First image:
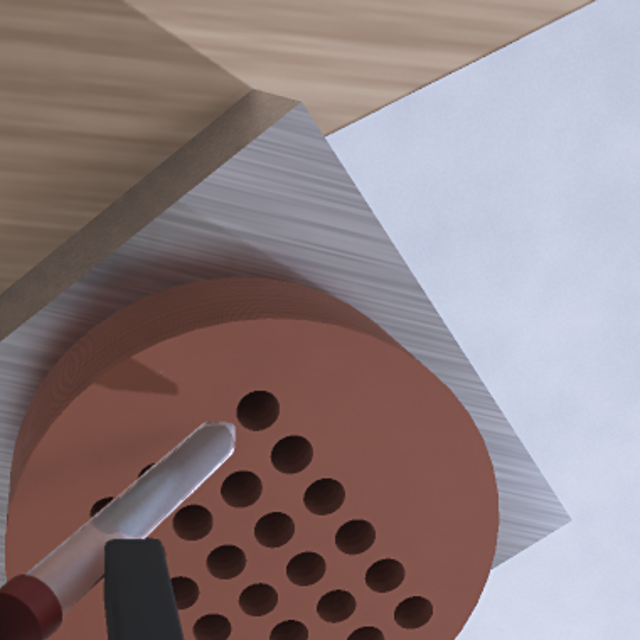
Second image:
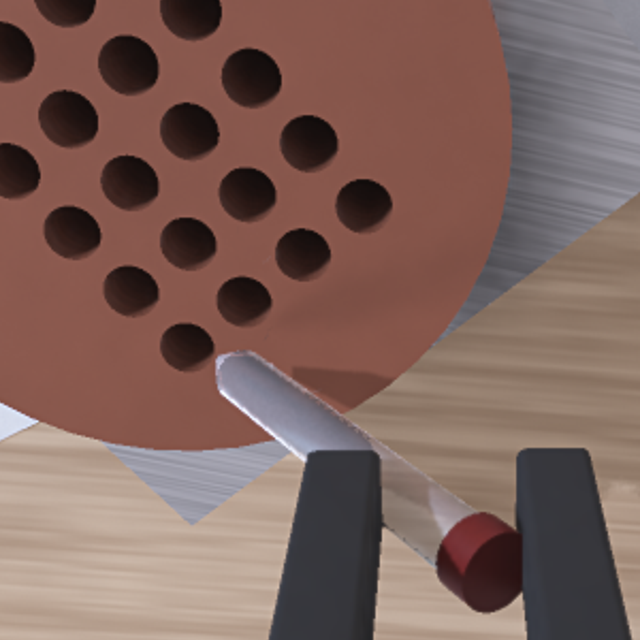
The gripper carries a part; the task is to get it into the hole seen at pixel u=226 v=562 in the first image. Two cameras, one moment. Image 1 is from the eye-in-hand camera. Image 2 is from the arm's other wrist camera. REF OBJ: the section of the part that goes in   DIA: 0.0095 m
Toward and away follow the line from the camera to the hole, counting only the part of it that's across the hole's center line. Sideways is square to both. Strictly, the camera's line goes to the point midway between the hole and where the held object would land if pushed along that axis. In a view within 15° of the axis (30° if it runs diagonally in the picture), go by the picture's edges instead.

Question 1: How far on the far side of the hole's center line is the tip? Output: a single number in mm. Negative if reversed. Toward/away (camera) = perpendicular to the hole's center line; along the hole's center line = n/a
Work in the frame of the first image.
-39
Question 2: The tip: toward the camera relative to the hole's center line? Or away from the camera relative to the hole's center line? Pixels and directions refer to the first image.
Toward
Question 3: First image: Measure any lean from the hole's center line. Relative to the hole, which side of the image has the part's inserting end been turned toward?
Right
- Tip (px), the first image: (230, 427)
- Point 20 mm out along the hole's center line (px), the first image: (241, 605)
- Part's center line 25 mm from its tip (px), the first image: (182, 470)
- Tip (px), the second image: (222, 360)
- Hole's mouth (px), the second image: (189, 132)
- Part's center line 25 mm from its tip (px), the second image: (282, 407)
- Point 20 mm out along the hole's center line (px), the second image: (165, 163)
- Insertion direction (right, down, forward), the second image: [-0.02, -0.42, 0.91]
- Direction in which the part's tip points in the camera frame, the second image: [-0.57, -0.31, 0.76]
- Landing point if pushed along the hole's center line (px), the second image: (229, 343)
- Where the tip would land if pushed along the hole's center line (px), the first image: (224, 414)
